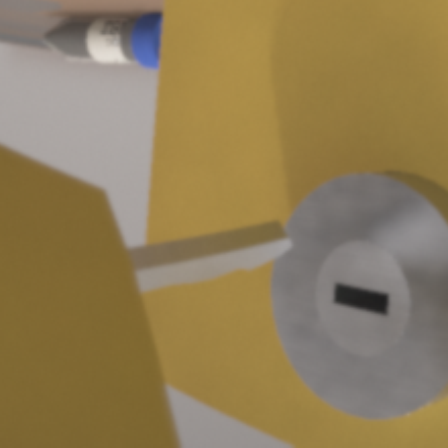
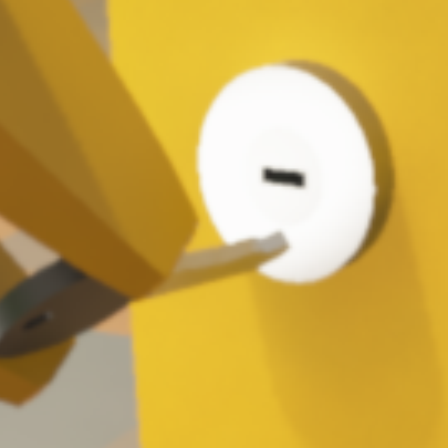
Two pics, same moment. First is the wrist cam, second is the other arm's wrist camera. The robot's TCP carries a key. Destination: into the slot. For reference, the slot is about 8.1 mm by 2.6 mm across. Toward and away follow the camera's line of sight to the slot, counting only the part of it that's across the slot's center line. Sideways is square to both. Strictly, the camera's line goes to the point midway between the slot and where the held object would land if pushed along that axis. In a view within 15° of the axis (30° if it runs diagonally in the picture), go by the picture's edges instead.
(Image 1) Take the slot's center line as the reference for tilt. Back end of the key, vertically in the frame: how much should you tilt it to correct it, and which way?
6°, up
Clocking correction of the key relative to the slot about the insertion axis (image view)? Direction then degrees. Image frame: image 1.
CW 39 deg
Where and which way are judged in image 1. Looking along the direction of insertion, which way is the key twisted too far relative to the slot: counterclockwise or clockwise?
counterclockwise
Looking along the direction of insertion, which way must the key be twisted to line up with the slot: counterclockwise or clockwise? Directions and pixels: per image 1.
clockwise
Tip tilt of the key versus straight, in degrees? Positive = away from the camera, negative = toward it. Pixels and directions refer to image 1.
+2°
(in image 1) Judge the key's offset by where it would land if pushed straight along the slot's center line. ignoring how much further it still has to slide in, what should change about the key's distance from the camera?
make it closer
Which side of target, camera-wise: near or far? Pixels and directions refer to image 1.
Far.
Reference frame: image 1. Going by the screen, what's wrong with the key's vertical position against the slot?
It's high
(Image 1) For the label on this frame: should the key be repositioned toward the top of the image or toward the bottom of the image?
Bottom
